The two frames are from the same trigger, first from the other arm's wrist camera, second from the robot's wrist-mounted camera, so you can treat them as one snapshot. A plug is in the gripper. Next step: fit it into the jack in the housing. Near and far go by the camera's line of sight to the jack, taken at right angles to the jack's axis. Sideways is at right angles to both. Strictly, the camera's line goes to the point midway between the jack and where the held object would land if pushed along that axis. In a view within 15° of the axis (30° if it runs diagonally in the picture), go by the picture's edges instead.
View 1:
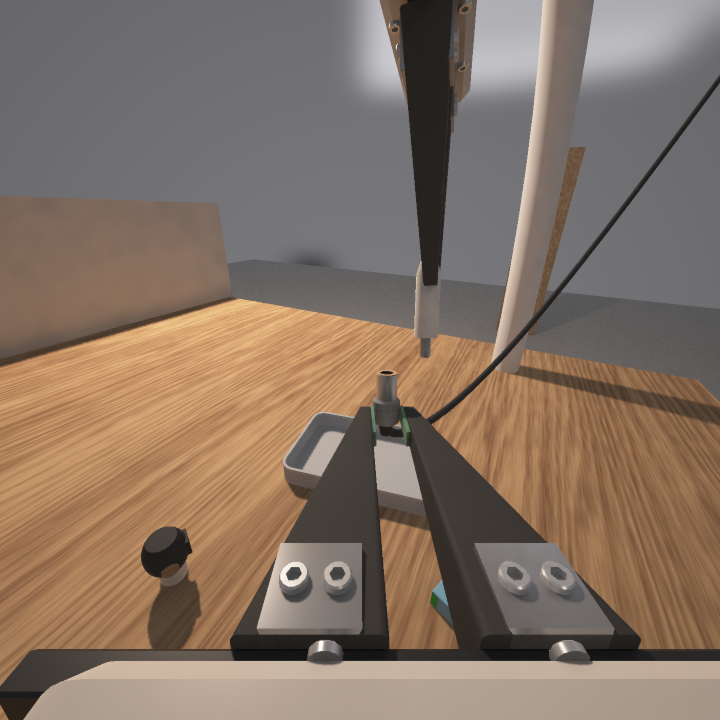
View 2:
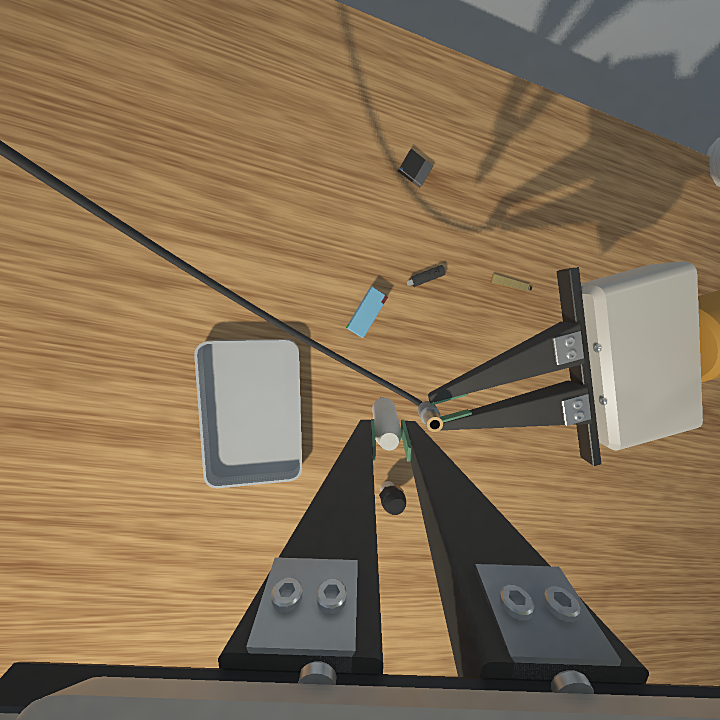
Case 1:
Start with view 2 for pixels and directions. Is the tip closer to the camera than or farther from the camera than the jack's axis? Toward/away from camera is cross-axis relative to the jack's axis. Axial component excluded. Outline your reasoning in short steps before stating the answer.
View 2: tip at (382, 401), jack at (434, 424)
View 1: tip at (424, 357), jack at (386, 372)
Let g be the gap along the axis, d the offset away from view 2's camera, and s the offset to the right in view 2
s ≈ -23.6 mm
In view 2 it looks -24.0 mm out along the axis: 0.45 g + 0.88 d + 0.12 s = -24.0
In view 1 it looks 8.7 mm out along the axis: 0.96 g - 0.05 d - 0.26 s = 8.7
Solving: g = 1.4 mm, d = -24.8 mm
Final answer: Closer
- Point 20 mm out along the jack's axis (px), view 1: (387, 328)
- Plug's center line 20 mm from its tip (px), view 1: (426, 319)
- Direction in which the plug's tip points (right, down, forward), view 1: [0.00, 0.97, 0.23]
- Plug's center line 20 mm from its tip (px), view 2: (384, 414)
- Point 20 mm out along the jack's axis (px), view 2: (443, 440)
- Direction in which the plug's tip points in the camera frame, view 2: [0.01, -0.22, 0.98]
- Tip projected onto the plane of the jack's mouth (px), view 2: (382, 400)
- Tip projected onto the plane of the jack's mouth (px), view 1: (424, 359)
